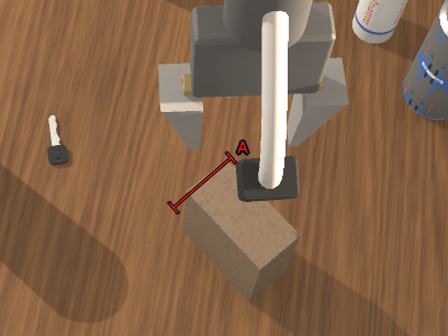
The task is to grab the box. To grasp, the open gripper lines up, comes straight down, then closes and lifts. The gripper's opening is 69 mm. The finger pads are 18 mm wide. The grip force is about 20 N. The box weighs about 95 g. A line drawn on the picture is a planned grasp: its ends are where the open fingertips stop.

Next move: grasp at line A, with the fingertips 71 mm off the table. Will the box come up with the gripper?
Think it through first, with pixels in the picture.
Open fingertips: (173, 207) and (231, 157)
Way in: clear.
The fingers overlap it by 23 mm from their tips.
Width at the pads: 44 mm
Once gripped, the pads press on it head-on.
Weight: about 95 g
Center of mass: (238, 233), 44 mm horizontally from the middle of where it's gripped
The pads can hold that.
Answer: Yes
